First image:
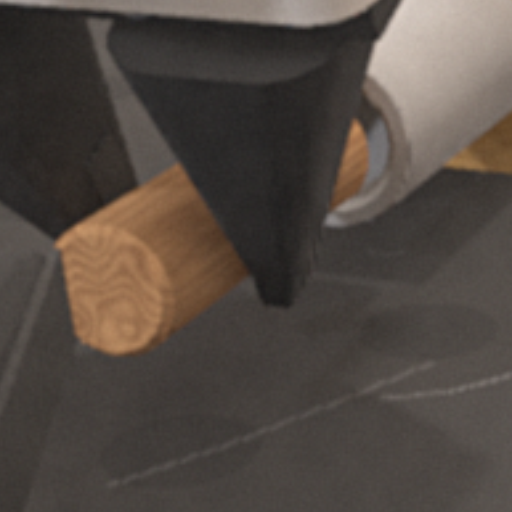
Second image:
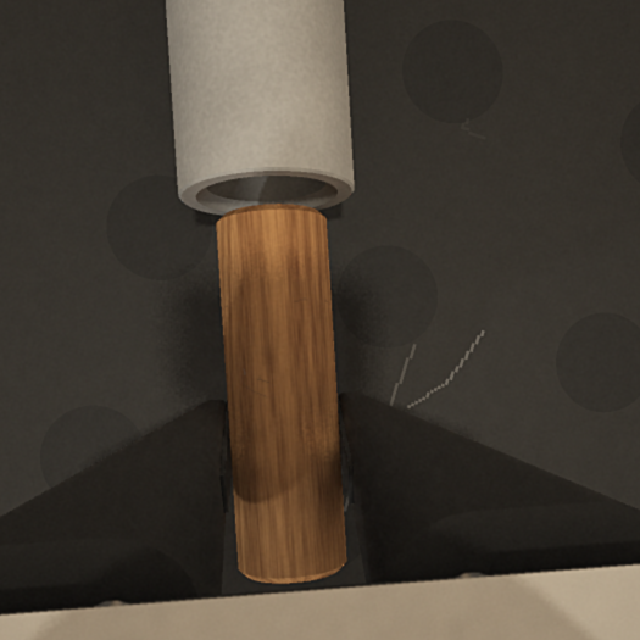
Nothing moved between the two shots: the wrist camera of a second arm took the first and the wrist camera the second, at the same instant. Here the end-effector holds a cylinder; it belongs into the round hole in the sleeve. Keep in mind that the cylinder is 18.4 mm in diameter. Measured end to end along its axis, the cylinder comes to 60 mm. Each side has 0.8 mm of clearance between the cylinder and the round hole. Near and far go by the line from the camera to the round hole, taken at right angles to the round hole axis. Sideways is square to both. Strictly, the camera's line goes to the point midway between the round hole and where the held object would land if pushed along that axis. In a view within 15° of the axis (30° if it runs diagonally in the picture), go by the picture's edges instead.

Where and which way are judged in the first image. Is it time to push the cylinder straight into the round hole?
Yes. It's lined up and straight, so push it straight in.
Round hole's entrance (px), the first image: [324, 140]
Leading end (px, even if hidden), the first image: [317, 148]
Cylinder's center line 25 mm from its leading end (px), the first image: [238, 202]
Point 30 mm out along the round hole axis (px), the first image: [229, 205]
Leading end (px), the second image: [271, 216]
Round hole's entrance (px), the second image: [267, 196]
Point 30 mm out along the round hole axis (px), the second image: [278, 376]
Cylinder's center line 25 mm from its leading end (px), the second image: [280, 365]
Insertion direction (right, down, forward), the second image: [-0.06, -1.00, -0.03]
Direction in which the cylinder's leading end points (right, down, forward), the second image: [-0.06, -1.00, -0.03]
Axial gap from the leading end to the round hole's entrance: 3 mm
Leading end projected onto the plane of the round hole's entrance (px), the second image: [270, 196]
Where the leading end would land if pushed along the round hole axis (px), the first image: [327, 141]
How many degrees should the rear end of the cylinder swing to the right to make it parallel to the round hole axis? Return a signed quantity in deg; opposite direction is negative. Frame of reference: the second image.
0
